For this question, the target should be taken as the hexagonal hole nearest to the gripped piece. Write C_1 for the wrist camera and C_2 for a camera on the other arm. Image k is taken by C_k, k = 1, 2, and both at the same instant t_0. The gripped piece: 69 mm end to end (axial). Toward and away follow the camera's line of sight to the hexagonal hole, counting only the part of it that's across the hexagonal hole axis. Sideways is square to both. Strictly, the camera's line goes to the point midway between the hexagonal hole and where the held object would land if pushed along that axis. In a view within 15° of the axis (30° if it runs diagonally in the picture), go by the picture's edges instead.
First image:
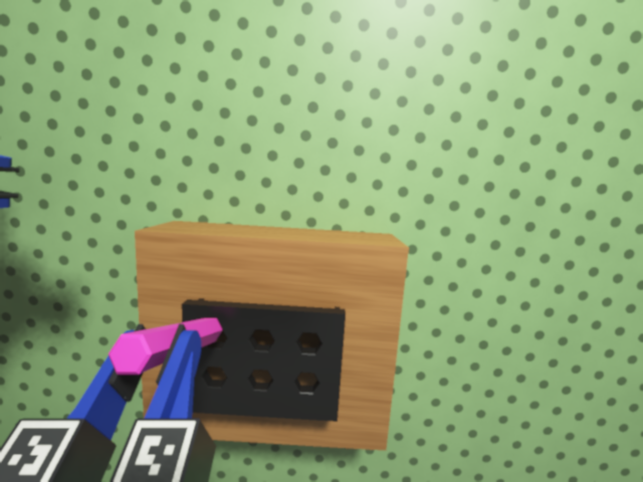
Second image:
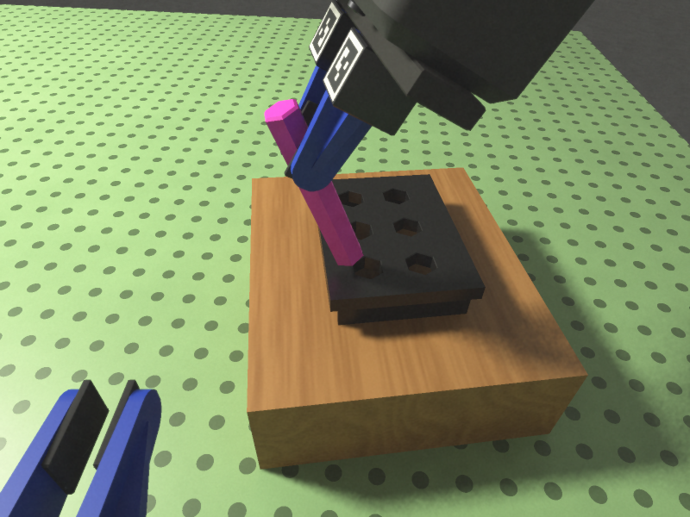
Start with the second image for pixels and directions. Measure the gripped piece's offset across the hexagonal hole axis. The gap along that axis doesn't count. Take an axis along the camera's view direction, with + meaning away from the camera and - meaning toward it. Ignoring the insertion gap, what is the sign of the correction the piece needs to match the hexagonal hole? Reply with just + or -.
+
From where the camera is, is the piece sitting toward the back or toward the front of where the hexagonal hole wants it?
front
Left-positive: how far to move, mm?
-7.7 mm
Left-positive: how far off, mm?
7.7 mm
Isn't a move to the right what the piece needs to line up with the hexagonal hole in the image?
Yes
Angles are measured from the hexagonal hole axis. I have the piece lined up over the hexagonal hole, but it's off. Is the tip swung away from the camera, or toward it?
Away from the camera.
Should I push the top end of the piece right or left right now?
Right
